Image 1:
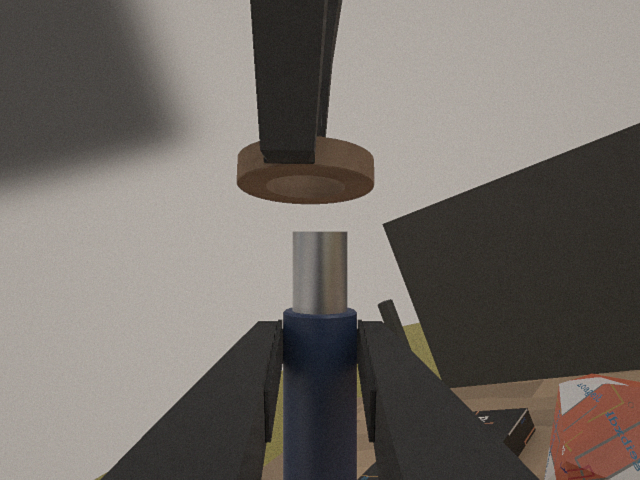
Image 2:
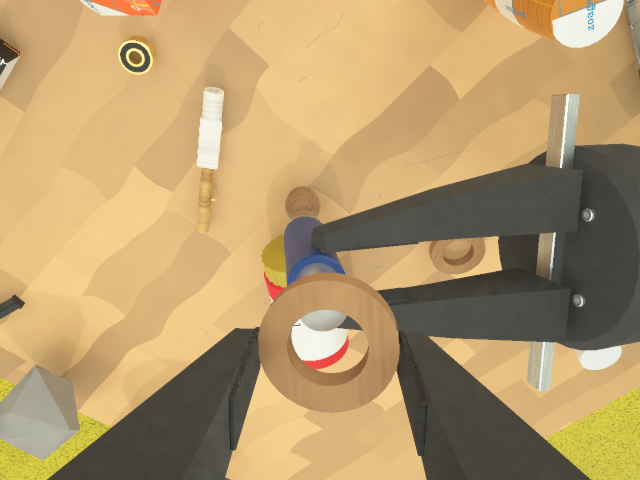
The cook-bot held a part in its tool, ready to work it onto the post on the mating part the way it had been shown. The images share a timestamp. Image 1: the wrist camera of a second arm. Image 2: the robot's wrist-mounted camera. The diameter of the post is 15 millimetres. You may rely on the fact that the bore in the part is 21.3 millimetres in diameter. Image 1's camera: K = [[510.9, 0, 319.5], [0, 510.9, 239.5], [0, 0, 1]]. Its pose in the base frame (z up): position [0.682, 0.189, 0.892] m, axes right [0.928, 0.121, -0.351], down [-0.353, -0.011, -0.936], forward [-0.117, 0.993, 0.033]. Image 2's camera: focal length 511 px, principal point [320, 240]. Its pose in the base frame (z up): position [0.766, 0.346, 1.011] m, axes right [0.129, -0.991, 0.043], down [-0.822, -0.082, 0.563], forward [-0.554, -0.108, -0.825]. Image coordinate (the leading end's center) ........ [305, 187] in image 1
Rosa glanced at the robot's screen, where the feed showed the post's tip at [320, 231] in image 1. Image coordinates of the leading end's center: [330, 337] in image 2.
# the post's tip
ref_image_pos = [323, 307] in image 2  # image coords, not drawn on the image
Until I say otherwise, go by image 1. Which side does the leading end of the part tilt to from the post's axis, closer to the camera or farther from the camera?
closer

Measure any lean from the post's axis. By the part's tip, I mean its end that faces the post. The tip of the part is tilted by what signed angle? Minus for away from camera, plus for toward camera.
+11°

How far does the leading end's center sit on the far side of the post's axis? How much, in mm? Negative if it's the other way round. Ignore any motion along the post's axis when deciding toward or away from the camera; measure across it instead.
-0.7
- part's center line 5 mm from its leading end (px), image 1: [305, 169]
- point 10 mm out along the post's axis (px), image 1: [320, 194]
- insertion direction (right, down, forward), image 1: [0.00, 1.00, 0.01]
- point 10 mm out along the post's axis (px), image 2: [326, 321]
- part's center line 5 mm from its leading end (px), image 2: [328, 344]
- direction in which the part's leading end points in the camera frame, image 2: [0.11, -0.22, 0.97]
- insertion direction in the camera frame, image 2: [-0.09, -0.24, 0.97]
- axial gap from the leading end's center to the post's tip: 11.9 mm
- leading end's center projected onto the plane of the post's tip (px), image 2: [325, 320]
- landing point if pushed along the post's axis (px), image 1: [305, 231]

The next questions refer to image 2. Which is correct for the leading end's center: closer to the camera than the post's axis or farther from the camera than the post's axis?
farther

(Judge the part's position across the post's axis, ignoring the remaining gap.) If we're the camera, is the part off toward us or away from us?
away from us
